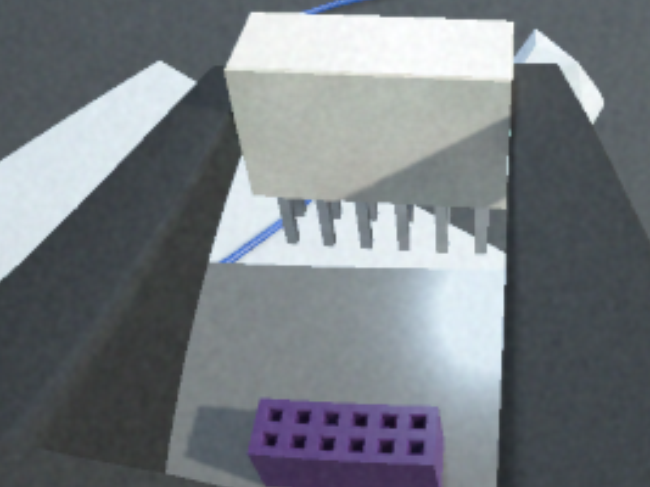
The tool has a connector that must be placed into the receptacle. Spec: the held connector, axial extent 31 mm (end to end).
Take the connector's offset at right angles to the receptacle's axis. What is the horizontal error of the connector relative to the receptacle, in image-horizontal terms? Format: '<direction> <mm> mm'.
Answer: right 14.2 mm

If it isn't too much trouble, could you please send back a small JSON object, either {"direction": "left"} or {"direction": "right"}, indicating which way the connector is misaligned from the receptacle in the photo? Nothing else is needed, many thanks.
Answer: {"direction": "right"}

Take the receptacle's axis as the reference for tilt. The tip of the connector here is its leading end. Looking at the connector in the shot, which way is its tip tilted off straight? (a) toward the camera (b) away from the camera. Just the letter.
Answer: b

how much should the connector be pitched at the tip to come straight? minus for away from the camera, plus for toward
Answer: +3°

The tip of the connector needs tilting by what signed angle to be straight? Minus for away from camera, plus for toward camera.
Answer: +3°

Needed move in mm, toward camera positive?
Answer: 1.8 mm

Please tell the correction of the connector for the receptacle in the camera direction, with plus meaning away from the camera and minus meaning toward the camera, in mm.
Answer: -1.8 mm

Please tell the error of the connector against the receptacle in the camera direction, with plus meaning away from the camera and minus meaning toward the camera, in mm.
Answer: +1.8 mm

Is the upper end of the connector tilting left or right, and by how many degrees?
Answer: Right, 2 degrees

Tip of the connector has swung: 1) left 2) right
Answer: 1

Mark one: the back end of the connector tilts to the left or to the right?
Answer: right
